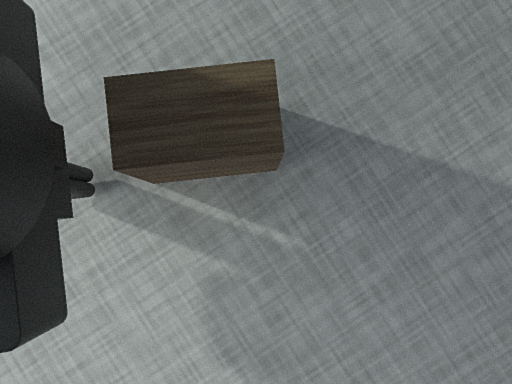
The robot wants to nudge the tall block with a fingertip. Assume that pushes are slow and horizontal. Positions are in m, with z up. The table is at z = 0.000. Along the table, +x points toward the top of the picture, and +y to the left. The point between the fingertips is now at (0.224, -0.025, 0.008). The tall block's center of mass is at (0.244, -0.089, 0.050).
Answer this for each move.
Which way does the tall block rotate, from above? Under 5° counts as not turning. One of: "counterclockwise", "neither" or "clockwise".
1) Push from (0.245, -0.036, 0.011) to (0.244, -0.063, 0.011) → neither
